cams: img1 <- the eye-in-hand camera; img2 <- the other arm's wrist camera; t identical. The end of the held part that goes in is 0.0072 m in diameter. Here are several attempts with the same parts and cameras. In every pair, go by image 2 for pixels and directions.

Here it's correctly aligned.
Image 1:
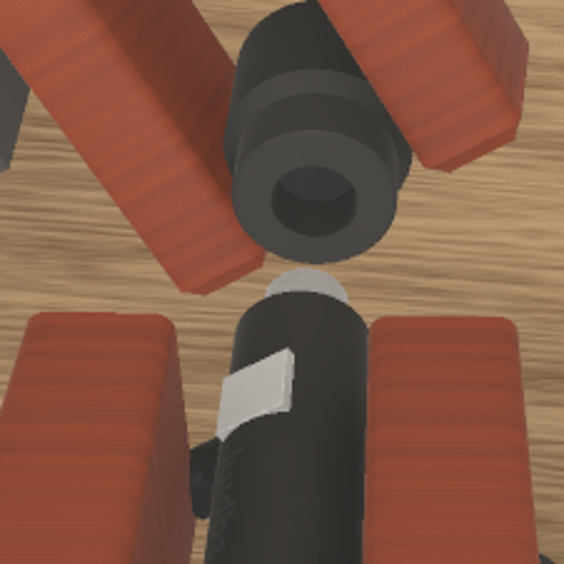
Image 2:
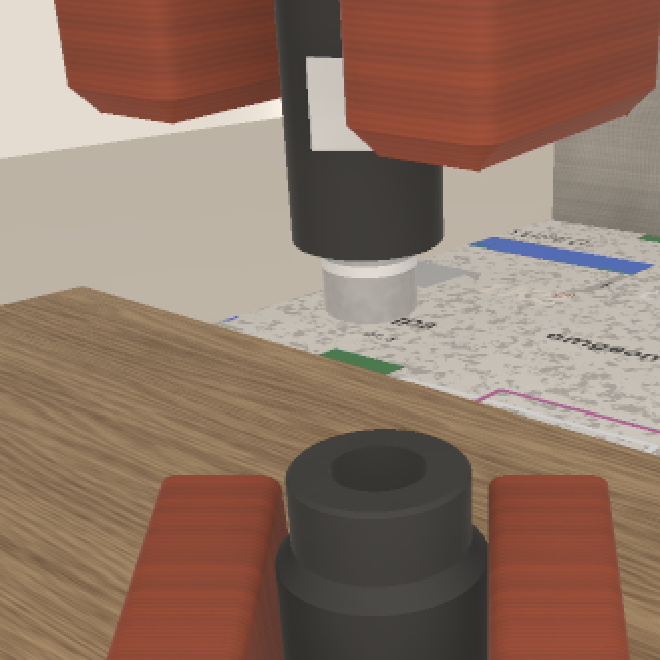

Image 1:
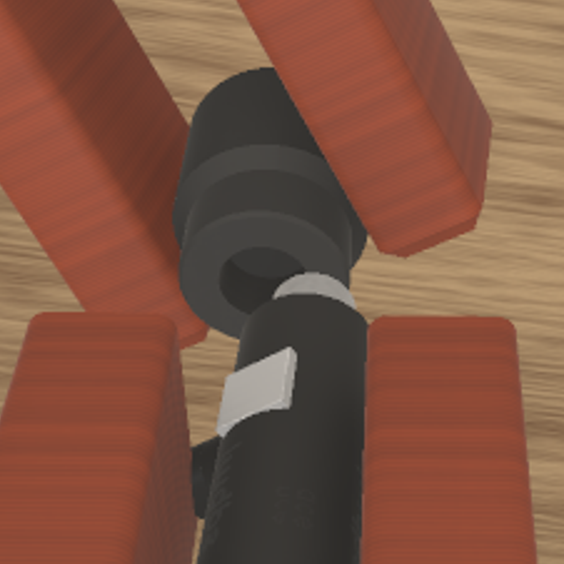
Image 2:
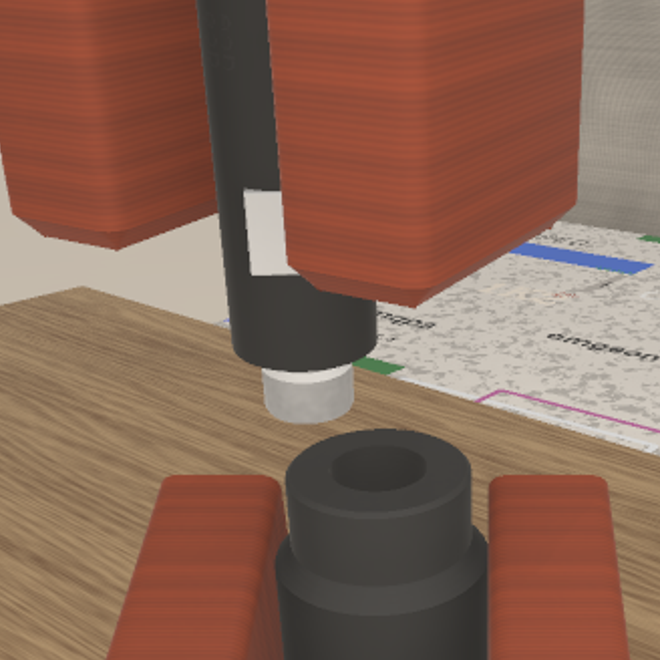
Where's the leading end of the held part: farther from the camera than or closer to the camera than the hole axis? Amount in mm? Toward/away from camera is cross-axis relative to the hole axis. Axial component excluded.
Farther, 1.0 mm
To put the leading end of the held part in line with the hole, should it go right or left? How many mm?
Right, 5.3 mm
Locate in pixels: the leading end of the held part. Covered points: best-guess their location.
[309, 403]
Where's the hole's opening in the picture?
[378, 467]

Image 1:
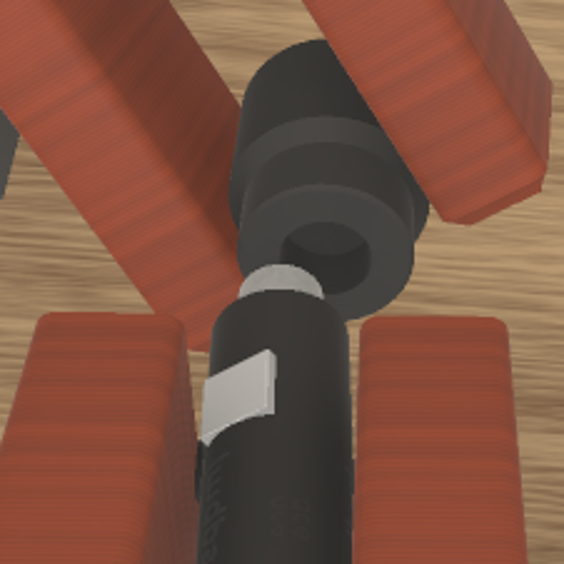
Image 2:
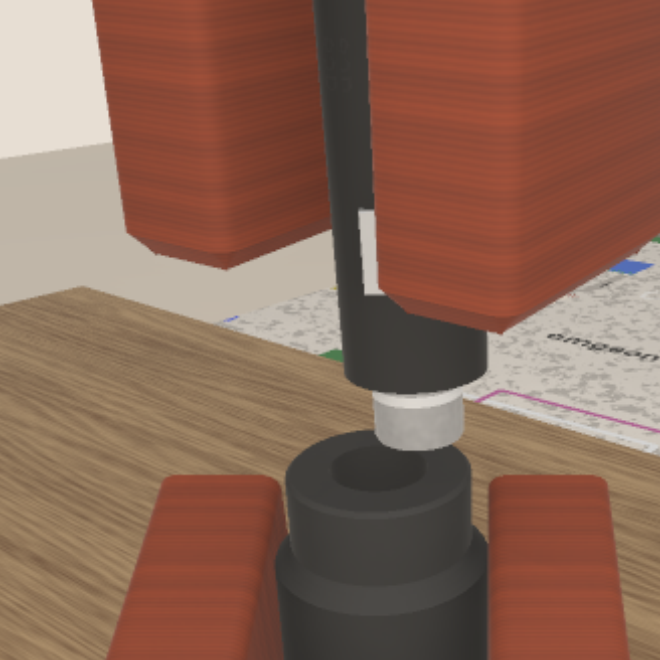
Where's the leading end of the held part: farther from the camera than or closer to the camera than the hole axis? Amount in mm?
Closer, 1.5 mm
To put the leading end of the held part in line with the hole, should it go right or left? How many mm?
Left, 3.5 mm
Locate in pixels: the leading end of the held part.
[420, 433]
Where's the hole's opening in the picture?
[378, 467]

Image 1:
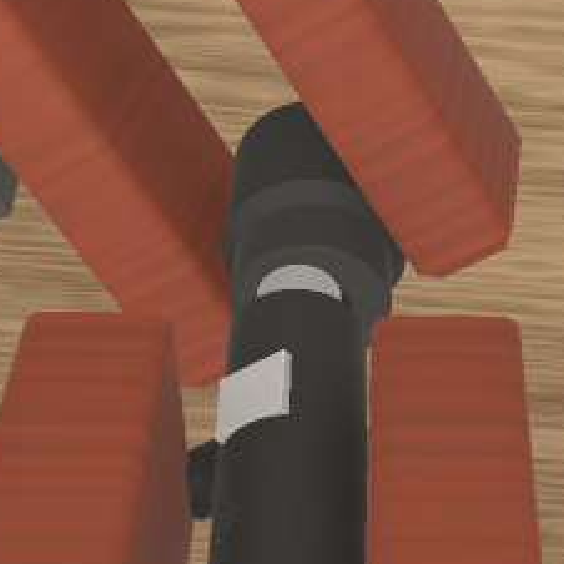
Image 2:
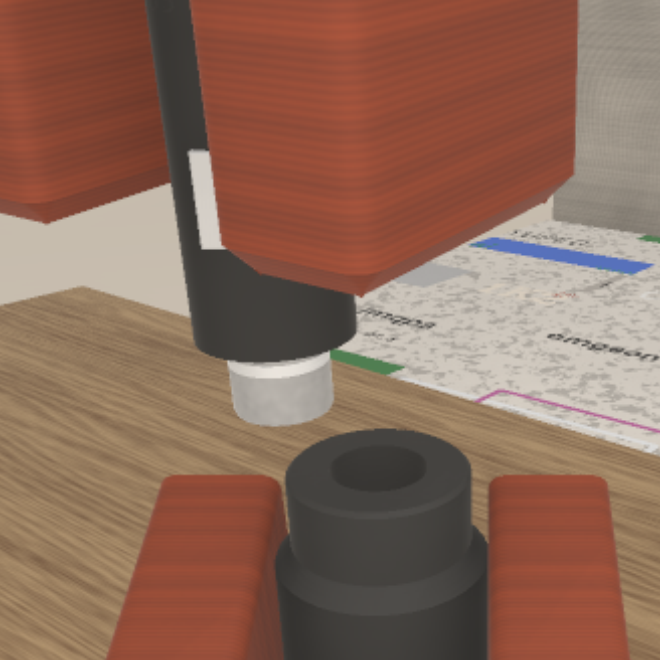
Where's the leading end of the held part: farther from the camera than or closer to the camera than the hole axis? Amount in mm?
Closer, 8.4 mm
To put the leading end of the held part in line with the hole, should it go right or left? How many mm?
Right, 7.0 mm
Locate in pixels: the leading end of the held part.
[284, 406]
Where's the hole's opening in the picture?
[378, 467]

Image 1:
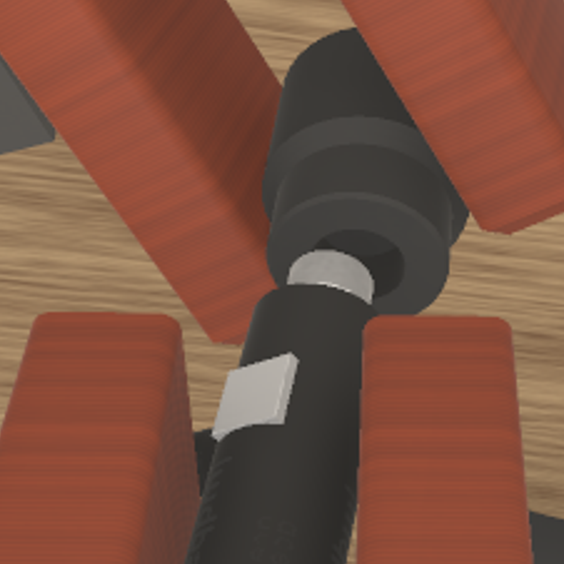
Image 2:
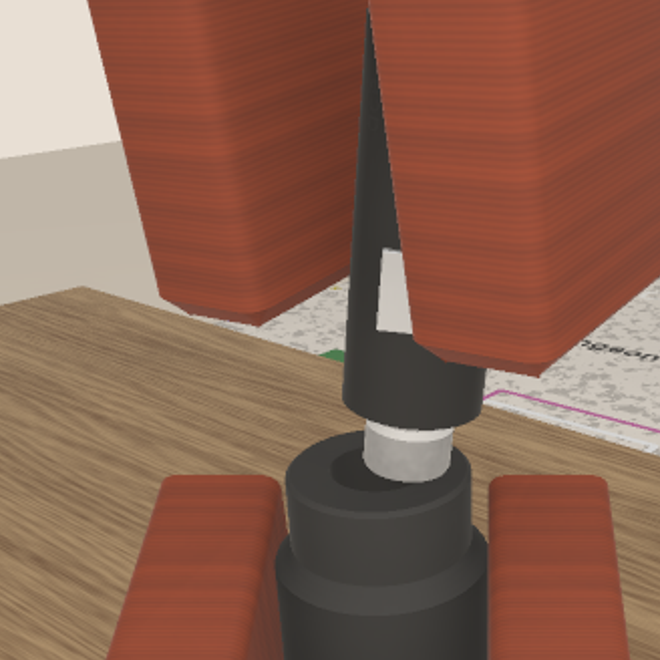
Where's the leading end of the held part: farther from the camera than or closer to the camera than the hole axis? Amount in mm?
Closer, 0.4 mm
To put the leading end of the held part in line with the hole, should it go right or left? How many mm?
Left, 2.3 mm
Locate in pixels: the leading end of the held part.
[406, 463]
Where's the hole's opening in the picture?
[378, 467]

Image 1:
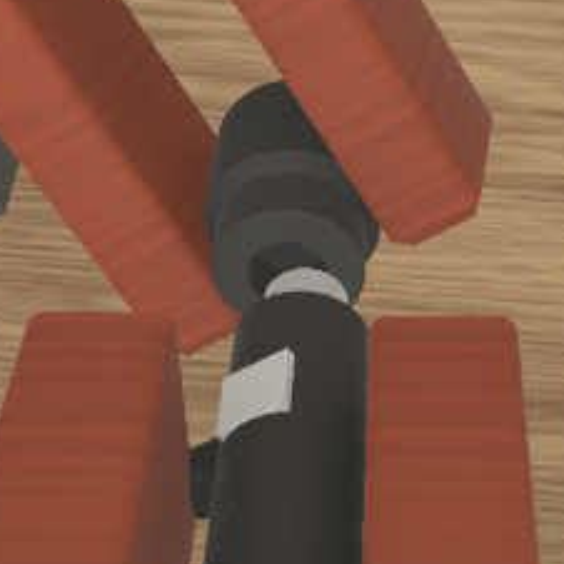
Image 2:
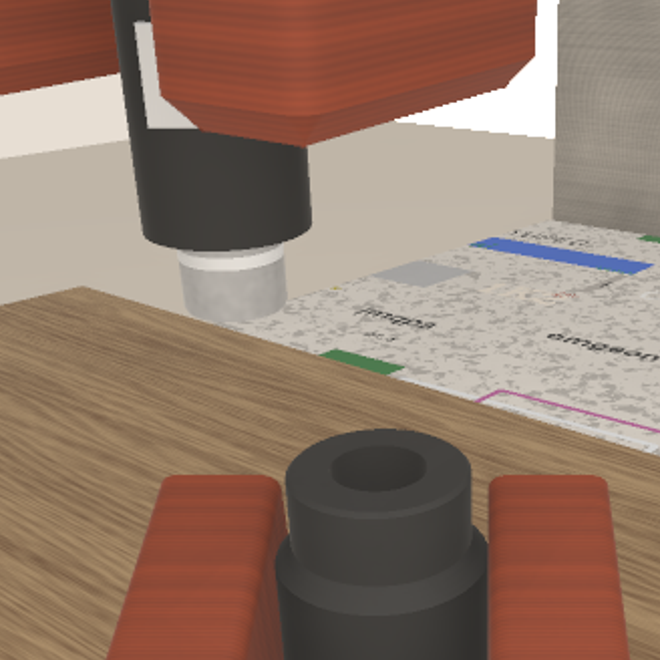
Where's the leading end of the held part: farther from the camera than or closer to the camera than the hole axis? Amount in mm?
Closer, 6.5 mm
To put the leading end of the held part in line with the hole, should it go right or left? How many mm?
Right, 9.9 mm
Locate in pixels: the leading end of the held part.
[236, 304]
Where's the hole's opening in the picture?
[378, 467]
